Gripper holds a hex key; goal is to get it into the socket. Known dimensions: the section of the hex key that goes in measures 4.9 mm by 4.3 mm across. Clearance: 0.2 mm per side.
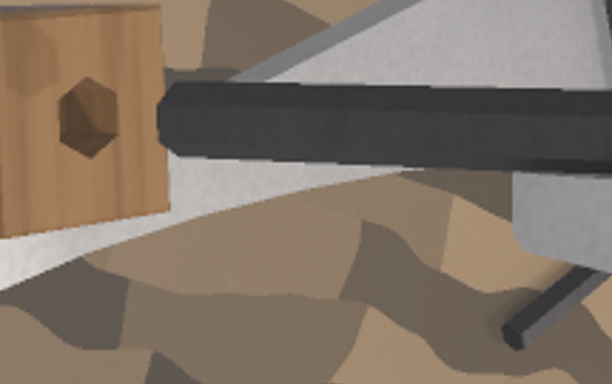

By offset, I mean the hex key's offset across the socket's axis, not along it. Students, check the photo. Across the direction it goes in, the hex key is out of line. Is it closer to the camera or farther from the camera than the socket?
Farther
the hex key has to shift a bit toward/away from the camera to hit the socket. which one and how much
toward, 1.7 mm
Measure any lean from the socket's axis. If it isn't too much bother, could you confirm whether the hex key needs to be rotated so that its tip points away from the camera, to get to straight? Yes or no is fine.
Yes
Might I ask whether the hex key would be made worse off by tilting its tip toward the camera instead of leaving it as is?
Yes
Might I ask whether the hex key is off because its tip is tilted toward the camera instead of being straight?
Yes
